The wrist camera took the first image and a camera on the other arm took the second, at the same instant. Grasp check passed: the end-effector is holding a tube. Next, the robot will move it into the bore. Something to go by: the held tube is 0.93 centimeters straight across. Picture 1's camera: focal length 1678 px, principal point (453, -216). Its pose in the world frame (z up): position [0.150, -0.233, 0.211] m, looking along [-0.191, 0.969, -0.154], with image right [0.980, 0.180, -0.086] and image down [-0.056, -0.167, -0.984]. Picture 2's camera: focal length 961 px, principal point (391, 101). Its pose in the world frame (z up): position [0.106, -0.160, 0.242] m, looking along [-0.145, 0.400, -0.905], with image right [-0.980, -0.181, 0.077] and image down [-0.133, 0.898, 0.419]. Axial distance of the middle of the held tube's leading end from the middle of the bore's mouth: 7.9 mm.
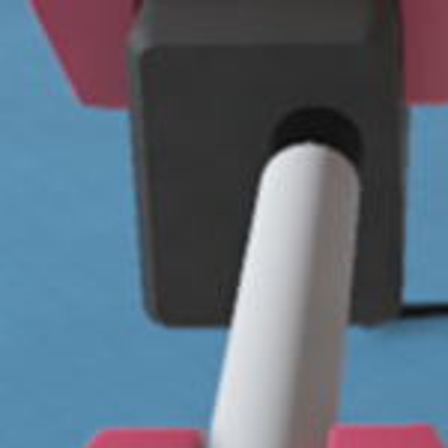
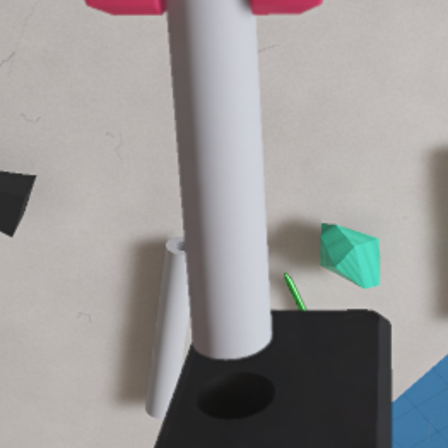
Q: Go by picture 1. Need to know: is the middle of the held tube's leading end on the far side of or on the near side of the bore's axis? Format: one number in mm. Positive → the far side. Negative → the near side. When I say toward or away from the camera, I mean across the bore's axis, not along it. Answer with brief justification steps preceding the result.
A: Picture 1: leading end at (310, 189), bore at (316, 149)
Picture 2: leading end at (232, 337), bore at (235, 394)
Let g be the gap along the axis, d the offset away from picture 1's camera, and s the offset to the right in picture 1
s ≈ 0.0 mm
In picture 1 it looks 3.8 mm out along the axis: 0.48 g + 0.88 d = 3.8
In picture 2 it looks 6.6 mm out along the axis: 0.83 g + 0.53 d + 0.19 s = 6.6
Solving: g = 8.0 mm, d = 0.0 mm
Answer: 0.0
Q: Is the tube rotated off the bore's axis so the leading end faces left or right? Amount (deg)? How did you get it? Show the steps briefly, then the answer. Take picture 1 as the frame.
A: Leading end at (310, 189)
30 mm back along its center line: (282, 381)
If it were straight, that would be at (282, 381)
The difference has a component of 0.0 px right
At about 12.72 px/mm, that's 0.0 / 12.72 = 0.0 mm
Its tail end leans asin(0.0 / 30) = 0° that way
Answer: 0 degrees
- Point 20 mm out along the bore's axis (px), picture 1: (300, 257)
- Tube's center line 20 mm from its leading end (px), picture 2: (222, 180)
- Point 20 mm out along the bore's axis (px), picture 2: (226, 244)
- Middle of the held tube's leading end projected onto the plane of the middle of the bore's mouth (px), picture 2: (235, 394)
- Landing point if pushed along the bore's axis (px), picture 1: (316, 149)
